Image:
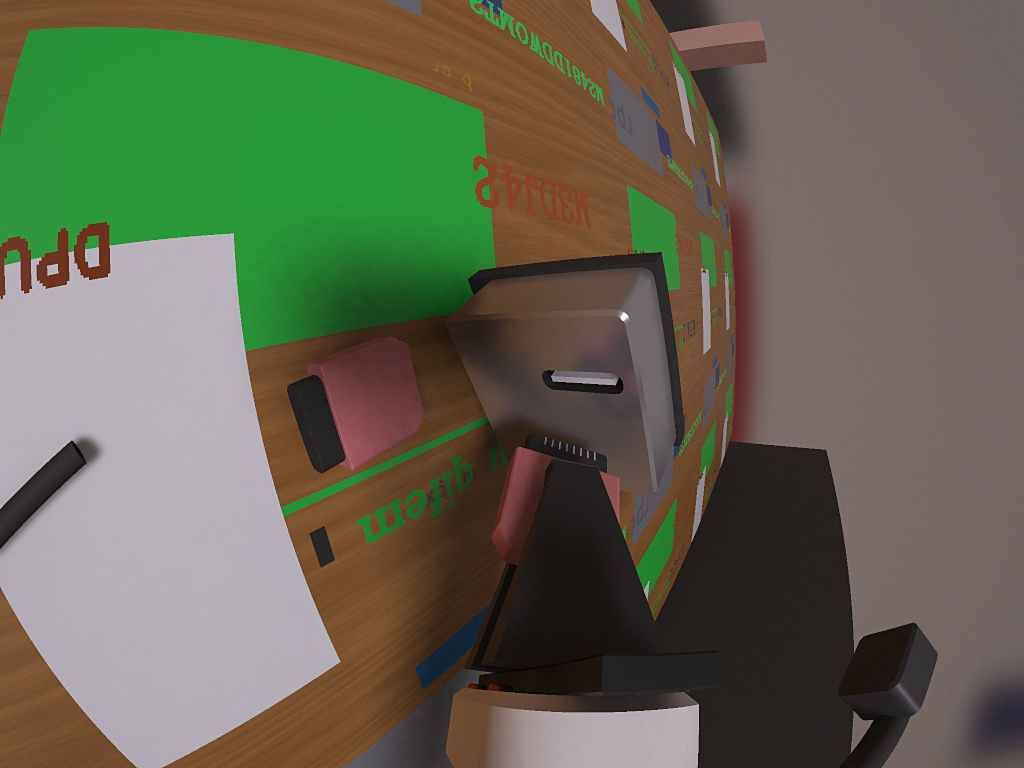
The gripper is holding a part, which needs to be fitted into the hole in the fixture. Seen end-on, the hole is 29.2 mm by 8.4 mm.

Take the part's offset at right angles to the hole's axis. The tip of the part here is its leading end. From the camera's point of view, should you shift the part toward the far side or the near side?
The near side
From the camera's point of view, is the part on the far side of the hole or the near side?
The far side
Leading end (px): (566, 451)
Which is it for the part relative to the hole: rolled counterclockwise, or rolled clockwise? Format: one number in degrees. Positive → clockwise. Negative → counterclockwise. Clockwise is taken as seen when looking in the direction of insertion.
34
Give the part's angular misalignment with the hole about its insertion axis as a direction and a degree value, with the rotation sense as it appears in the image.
clockwise 34 deg
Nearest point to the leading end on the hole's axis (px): (562, 411)
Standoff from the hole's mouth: 14.9 mm
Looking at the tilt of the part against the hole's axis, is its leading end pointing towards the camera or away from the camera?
Away
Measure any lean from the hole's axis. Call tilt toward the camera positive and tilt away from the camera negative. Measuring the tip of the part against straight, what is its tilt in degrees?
-12°
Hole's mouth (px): (581, 381)
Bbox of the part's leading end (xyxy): [525, 433, 607, 467]
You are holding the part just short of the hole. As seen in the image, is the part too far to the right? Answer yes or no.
Yes
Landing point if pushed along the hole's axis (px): (583, 421)
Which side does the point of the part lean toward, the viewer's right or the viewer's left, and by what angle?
The viewer's left, 17°
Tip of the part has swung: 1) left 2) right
1
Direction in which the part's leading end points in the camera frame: [0.17, -0.60, 0.79]
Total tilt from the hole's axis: 20°
